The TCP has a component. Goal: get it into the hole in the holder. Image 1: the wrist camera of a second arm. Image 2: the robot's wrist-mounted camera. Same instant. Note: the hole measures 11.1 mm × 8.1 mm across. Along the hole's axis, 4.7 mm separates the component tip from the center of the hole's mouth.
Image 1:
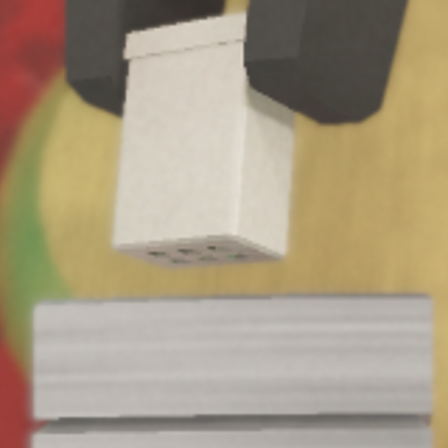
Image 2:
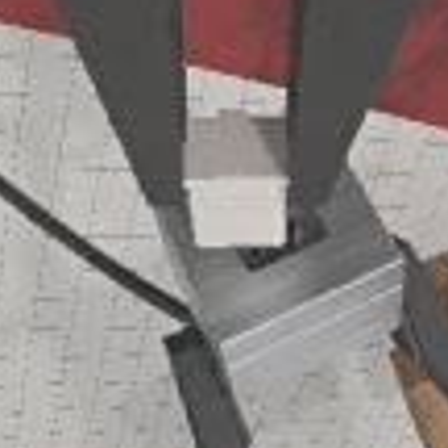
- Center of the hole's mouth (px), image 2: (274,229)
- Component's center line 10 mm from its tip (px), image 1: (209,121)
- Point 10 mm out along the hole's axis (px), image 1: (252,177)
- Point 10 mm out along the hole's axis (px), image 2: (269,192)
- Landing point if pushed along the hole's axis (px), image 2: (243,235)
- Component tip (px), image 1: (198,255)
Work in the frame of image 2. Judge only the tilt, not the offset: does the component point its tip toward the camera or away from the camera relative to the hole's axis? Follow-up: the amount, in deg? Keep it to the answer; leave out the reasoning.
3 degrees toward
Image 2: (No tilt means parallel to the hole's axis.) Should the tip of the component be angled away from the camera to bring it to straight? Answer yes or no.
yes
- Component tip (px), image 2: (240,218)
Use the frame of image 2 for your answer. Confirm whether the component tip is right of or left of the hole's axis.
Left
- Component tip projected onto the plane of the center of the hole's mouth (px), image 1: (197,320)
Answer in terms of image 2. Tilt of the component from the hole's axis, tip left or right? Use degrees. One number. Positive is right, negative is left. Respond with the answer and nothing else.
-2
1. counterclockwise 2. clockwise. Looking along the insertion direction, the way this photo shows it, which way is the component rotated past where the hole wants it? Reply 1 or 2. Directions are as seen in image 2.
2
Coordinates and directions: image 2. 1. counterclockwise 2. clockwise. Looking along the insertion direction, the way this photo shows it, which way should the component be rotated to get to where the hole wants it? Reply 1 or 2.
1
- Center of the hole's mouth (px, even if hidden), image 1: (250,317)
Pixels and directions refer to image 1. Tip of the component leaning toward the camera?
Yes
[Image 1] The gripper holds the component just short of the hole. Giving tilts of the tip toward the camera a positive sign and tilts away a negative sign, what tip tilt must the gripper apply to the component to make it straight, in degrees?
-2°
